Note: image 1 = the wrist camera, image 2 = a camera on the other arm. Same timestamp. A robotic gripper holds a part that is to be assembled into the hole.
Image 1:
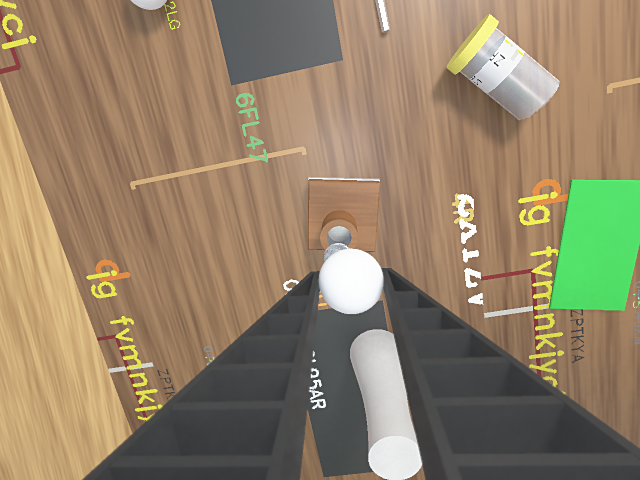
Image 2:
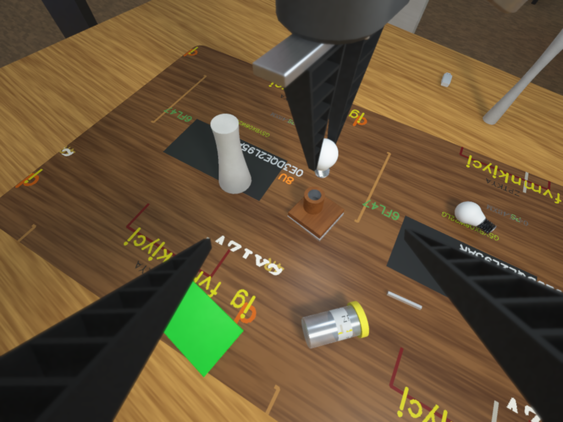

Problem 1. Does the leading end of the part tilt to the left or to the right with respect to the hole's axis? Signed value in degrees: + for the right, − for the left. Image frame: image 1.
-11
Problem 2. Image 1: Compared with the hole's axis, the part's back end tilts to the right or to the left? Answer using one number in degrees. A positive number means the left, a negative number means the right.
-11
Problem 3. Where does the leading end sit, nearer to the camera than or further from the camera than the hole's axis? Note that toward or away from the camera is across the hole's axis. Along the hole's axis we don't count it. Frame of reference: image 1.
nearer
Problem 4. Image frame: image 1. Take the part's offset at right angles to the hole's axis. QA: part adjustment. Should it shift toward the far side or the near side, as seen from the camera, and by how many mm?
Far side, 4.2 mm
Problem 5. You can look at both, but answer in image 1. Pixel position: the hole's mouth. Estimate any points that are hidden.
(339, 237)
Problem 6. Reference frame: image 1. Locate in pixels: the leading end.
(337, 256)
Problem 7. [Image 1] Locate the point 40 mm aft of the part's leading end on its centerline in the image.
(356, 291)
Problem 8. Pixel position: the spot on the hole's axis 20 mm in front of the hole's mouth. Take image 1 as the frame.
(338, 249)
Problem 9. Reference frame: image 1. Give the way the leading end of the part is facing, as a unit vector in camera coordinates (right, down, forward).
[-0.13, -0.29, 0.95]
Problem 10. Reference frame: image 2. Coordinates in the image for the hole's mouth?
(314, 194)
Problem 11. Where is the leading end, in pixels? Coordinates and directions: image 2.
(322, 172)
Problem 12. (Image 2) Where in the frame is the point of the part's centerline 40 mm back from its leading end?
(322, 147)
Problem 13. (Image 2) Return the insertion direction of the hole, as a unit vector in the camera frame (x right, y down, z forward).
[0.02, 0.53, 0.85]
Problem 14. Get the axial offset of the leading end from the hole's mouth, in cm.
4.08 cm
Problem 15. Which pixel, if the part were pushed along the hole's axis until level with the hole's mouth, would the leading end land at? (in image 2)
(318, 196)
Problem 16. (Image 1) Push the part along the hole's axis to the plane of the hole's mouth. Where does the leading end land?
(338, 231)
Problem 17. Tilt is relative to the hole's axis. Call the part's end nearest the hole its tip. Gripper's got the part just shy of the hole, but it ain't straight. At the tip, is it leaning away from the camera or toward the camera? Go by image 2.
Away
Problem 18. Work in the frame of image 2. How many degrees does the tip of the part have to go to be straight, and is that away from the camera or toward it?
10°, toward the camera
